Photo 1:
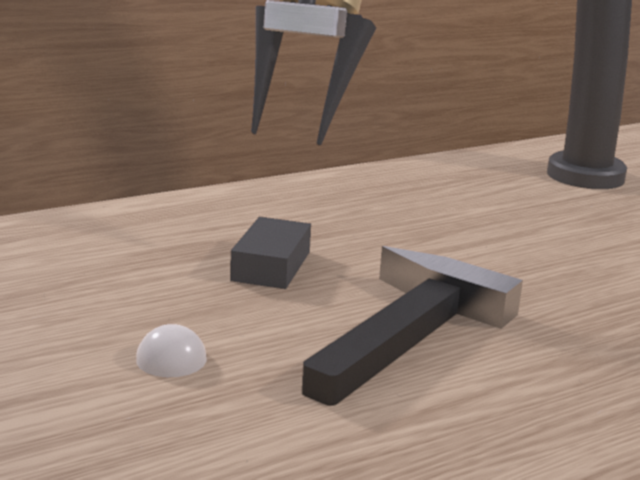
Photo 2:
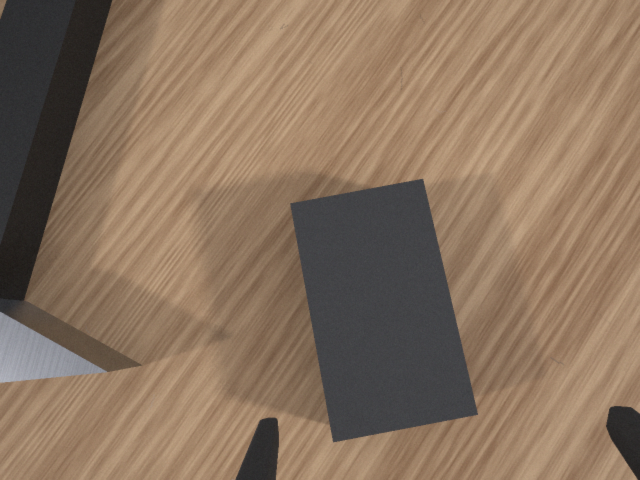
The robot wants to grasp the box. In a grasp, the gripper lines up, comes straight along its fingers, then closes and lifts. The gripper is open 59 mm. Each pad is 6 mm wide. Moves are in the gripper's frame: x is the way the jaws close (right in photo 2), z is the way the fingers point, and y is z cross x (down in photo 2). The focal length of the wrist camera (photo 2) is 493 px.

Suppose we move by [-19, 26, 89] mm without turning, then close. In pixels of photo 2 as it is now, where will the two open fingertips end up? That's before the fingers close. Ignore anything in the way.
[251, 320] and [411, 314]

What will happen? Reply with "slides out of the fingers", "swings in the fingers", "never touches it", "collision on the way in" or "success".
collision on the way in

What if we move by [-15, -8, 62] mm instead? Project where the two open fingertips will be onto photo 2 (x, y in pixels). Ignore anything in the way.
[242, 260] and [444, 252]

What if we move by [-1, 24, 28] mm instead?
[288, 429] and [526, 421]
